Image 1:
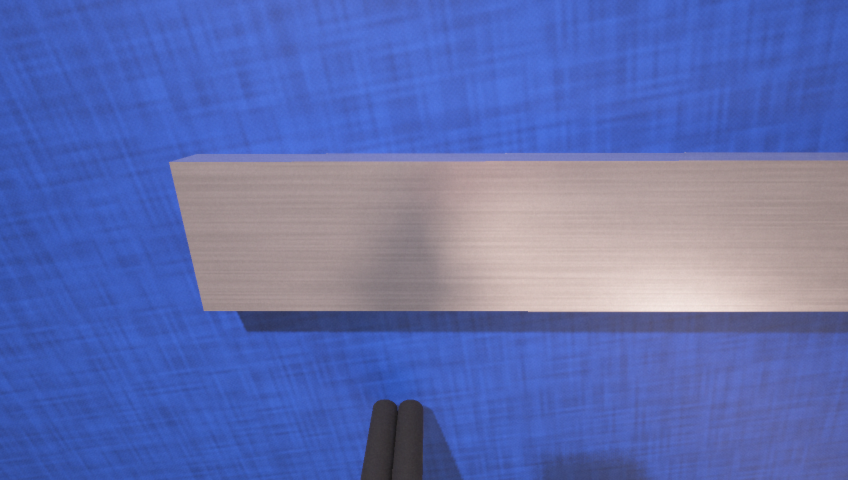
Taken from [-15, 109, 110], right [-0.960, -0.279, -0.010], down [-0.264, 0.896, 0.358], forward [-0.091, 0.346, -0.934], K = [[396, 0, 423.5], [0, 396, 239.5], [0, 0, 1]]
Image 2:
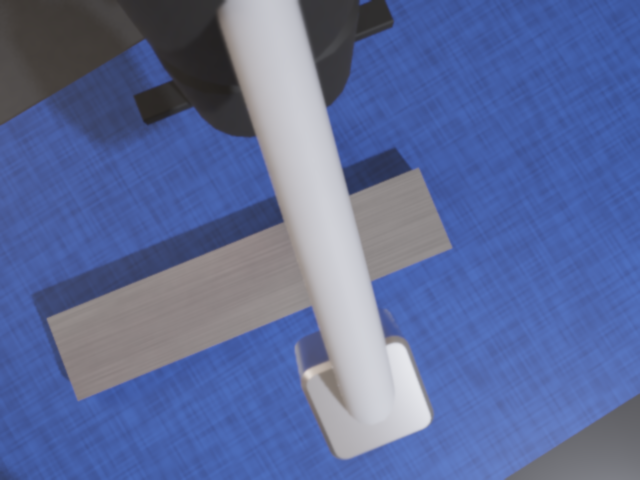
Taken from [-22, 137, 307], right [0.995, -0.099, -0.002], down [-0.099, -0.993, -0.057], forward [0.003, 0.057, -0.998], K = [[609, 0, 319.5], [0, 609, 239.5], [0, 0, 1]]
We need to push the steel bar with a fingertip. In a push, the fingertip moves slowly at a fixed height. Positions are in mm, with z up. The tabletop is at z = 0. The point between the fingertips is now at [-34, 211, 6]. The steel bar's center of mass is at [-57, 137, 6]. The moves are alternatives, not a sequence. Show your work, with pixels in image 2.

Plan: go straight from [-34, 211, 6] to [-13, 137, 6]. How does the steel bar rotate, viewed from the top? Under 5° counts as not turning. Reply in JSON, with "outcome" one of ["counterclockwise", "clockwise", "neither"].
Center of mass: [251, 282]
Path: [283, 130] to [341, 273]
Looking along the push, its line passes 43 mm left of the center of mass.
Pushing on the left turns it clockwise.
Answer: {"outcome": "clockwise"}

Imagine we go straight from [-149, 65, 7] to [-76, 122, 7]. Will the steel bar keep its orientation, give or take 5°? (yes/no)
Center of mass: [251, 282]
Path: [76, 448] to [215, 317]
The line of the push goes through the center of mass.
The fingertip meets that side 69° from head-on, so it slides along it, and the force ends up left of the center of mass.
That turns it clockwise.
Answer: no

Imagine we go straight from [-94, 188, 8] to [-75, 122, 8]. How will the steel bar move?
Center of mass: [251, 282]
Path: [166, 186] to [217, 315]
Looking along the push, its line passes 21 mm right of the center of mass.
Pushing on the right turns it counterclockwise.
Answer: It slides, and turns counterclockwise by about 20° (seen from above).

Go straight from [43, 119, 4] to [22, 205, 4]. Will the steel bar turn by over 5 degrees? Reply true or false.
Center of mass: [251, 282]
Path: [456, 298] to [395, 130]
Looking along the push, its line passes 93 mm right of the center of mass.
Pushing on the right turns it counterclockwise.
Answer: true

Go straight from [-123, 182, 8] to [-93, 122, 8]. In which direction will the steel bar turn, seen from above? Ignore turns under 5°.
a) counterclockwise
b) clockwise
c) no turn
Center of mass: [251, 282]
Path: [109, 205] to [180, 319]
Looking along the push, its line passes 39 mm right of the center of mass.
Pushing on the right turns it counterclockwise.
Answer: a
